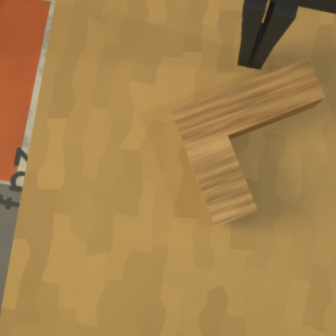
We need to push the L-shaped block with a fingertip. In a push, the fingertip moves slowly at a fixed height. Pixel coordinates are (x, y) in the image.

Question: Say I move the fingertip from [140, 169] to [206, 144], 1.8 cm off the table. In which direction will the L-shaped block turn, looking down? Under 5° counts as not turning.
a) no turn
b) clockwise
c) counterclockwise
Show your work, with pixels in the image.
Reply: In the image, it goes mostly right.
The center of mass is at [237, 133].
The push's line passes through the center of mass.
Pushing right, through the center of mass, slides it with almost no turn.
Answer: a
